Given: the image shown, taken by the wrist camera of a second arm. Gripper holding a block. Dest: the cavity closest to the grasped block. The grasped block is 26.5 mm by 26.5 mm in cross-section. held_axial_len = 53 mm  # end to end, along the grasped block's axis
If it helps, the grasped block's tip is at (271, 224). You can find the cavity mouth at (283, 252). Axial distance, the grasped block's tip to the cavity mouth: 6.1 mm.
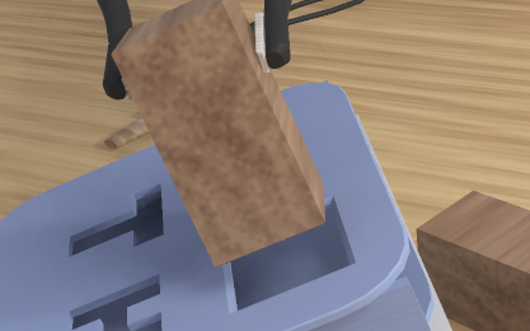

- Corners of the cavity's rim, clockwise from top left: (225, 243), (328, 200), (348, 261), (234, 308)
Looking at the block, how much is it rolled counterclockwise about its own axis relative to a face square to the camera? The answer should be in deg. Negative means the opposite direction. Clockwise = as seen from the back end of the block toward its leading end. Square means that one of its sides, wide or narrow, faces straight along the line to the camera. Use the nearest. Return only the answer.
-10
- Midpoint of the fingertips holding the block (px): (195, 76)
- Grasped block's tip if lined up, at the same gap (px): (273, 231)
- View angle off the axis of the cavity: 58°
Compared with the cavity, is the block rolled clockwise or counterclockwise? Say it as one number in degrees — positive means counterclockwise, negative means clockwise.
-4
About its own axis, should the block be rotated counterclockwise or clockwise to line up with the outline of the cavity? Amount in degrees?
Counterclockwise, 4°
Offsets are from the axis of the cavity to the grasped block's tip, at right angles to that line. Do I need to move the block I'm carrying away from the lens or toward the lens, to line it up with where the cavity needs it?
I need to move it toward the lens.
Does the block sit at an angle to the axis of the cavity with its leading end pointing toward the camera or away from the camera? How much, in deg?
Toward, 12°
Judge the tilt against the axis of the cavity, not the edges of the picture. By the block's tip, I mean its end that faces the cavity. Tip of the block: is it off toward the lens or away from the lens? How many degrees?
Toward the lens, 12°
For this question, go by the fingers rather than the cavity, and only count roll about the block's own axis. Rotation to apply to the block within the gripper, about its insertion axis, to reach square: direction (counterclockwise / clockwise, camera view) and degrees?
clockwise, 2°
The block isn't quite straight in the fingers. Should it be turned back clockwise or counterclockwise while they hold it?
It should be turned back clockwise, 2 degrees.
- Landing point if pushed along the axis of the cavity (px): (281, 244)
